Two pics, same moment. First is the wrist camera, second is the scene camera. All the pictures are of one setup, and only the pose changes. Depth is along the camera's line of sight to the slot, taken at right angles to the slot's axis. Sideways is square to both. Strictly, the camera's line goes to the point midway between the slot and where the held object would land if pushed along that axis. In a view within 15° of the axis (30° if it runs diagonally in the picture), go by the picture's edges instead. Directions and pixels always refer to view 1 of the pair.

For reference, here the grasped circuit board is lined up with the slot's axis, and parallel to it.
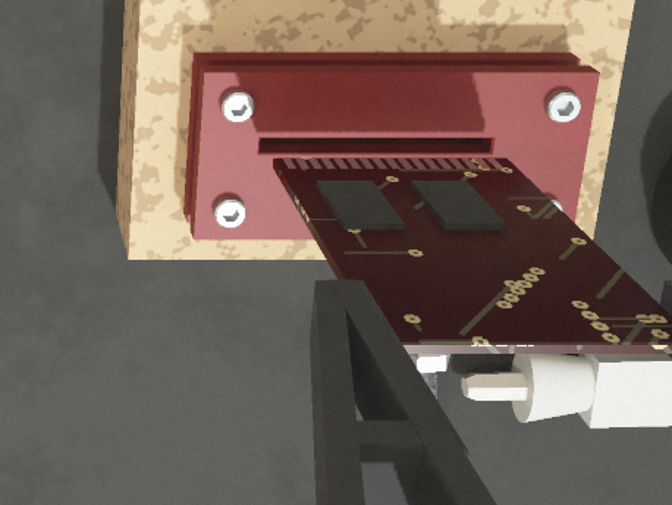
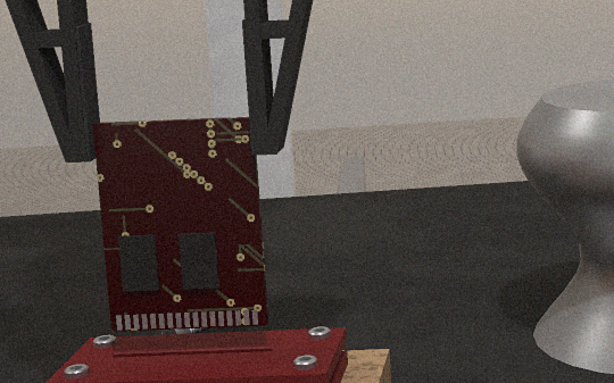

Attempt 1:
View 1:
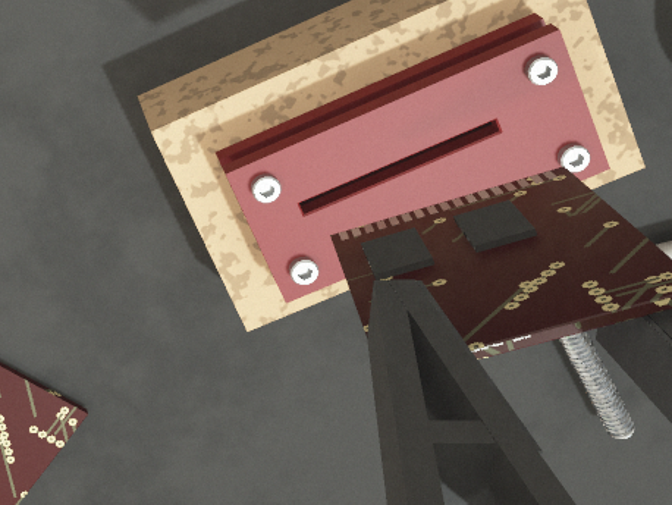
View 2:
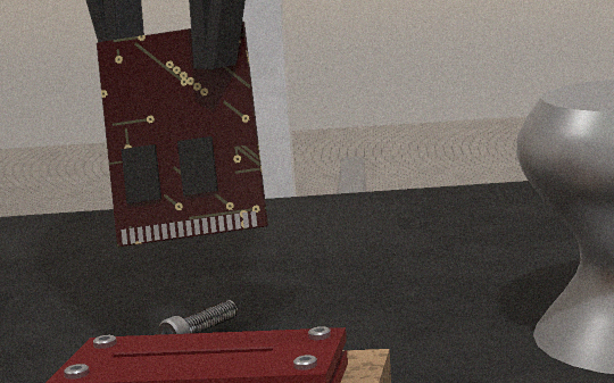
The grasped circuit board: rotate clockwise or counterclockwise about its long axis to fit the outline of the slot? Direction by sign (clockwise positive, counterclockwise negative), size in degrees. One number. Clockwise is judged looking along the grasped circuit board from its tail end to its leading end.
-4.0

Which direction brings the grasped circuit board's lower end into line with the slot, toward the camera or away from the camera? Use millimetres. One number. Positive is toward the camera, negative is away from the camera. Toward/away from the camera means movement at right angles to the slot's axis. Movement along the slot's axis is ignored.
-6.4

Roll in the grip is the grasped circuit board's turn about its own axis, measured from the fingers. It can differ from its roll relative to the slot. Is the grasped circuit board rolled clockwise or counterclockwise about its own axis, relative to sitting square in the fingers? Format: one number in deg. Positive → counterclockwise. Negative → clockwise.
21.2

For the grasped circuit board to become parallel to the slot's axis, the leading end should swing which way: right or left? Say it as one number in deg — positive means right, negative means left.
-1.9

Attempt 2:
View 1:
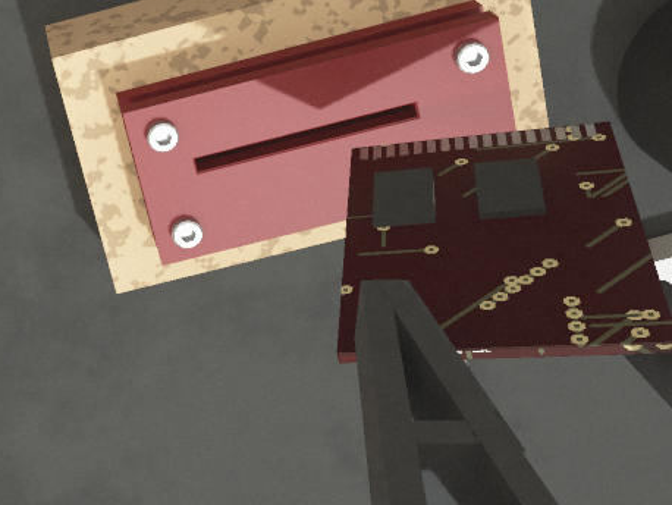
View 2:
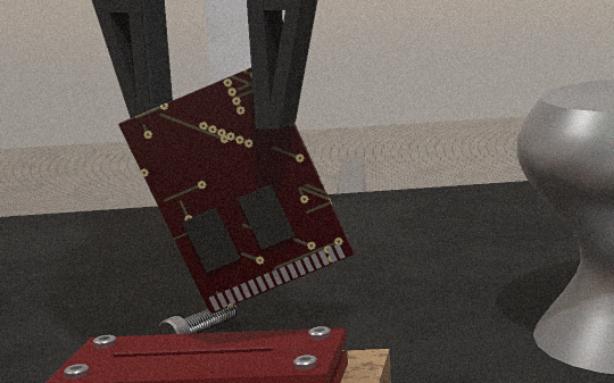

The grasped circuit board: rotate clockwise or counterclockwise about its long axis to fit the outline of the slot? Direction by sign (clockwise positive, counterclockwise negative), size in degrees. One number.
1.8

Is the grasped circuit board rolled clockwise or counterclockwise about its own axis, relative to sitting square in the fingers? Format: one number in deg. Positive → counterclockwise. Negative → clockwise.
18.8

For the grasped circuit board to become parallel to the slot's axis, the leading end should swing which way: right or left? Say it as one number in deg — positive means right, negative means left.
-19.1

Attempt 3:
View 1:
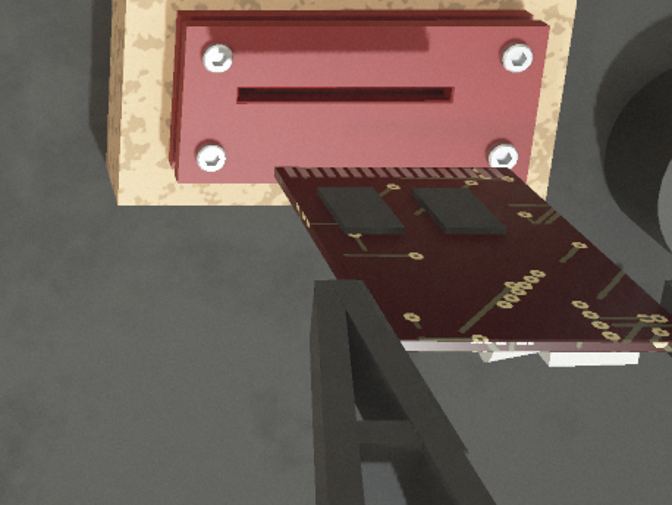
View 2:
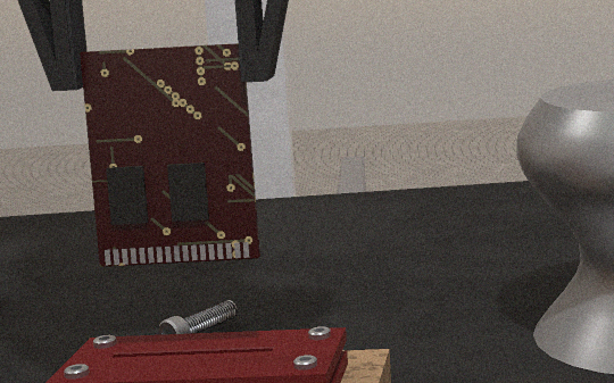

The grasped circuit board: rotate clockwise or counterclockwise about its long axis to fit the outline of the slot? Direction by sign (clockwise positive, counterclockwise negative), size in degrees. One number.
0.0

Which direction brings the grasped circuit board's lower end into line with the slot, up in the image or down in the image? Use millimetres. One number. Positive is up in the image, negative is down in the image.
3.6

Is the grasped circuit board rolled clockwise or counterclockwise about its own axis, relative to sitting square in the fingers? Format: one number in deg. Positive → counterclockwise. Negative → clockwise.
0.0

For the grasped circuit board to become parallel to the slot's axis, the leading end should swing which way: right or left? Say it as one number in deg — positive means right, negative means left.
-0.8

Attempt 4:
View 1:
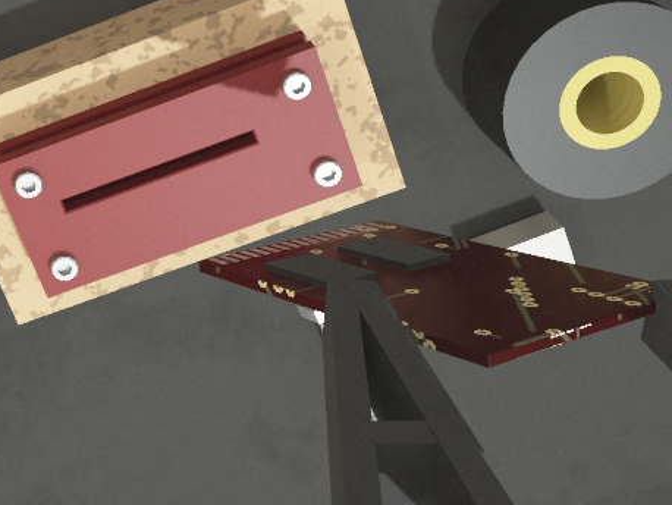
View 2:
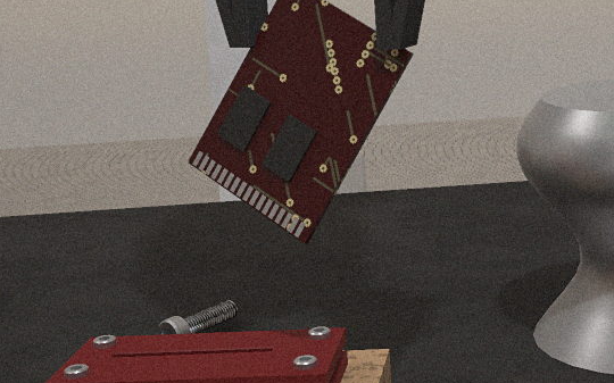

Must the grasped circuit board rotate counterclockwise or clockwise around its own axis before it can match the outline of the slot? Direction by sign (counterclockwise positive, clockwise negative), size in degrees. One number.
22.3

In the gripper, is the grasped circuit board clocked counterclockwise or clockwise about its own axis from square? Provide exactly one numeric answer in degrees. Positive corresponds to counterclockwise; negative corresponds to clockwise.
4.2

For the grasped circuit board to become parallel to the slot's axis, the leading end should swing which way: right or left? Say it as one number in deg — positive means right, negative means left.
31.8
